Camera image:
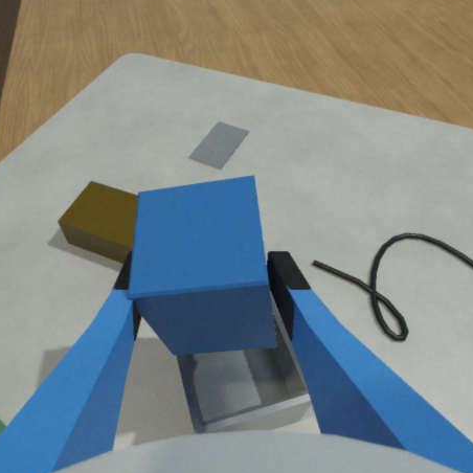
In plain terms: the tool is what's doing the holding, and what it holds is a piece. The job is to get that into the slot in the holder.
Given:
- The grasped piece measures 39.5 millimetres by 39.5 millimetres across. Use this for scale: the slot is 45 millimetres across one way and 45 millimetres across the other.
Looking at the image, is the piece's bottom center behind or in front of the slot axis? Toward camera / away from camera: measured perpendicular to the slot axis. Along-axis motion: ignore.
Behind
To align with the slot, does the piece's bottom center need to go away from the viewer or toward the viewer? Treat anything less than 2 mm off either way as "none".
Toward
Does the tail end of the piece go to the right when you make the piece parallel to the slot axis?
Yes
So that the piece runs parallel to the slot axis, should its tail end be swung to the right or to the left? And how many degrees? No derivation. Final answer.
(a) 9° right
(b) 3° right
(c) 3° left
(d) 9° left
a
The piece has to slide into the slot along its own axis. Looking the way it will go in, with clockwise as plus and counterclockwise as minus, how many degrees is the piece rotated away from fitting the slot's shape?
+15°
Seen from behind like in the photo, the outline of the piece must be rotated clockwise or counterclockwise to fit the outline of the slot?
counterclockwise
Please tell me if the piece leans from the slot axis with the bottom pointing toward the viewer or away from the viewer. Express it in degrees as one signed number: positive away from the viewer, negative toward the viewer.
4
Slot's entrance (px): (238, 352)
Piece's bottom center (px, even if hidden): (222, 303)
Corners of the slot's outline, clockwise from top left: (177, 319), (266, 296), (306, 388), (203, 420)
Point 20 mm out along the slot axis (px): (240, 334)
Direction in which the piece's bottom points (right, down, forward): [0.21, 0.58, 0.79]
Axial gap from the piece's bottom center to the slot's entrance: 28 mm
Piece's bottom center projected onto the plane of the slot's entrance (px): (221, 331)
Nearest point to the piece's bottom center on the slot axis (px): (241, 326)
